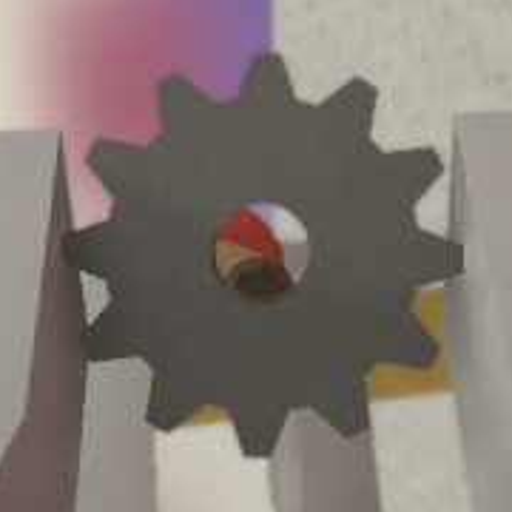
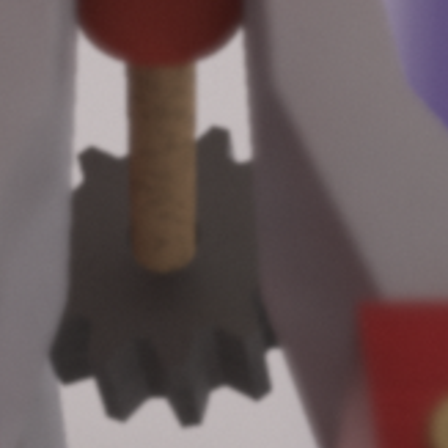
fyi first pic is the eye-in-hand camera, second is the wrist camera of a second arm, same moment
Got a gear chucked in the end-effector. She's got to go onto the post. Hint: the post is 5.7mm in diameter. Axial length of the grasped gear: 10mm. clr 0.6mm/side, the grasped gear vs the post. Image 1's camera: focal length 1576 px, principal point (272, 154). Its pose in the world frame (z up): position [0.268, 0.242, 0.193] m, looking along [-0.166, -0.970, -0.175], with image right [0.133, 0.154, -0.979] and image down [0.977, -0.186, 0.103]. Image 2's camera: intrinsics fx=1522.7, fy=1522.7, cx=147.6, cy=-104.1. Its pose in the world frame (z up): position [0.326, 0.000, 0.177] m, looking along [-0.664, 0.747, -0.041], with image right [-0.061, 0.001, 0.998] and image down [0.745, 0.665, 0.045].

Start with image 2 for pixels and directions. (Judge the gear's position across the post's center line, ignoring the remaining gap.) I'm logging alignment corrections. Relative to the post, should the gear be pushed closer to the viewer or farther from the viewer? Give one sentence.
It should be pushed closer to the viewer.

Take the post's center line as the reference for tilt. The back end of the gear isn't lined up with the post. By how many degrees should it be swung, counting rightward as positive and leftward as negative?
-8°
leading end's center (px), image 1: (262, 250)
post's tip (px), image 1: (259, 295)
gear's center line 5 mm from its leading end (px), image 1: (262, 252)
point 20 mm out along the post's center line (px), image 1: (304, 321)
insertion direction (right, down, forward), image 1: [-0.15, 0.01, 0.99]
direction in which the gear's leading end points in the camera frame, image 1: [-0.01, 0.04, 1.00]
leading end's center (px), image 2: (162, 236)
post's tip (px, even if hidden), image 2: (163, 251)
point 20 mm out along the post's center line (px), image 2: (165, 382)
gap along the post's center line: 2 mm
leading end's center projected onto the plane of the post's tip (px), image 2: (162, 221)
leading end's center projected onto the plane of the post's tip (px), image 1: (258, 249)
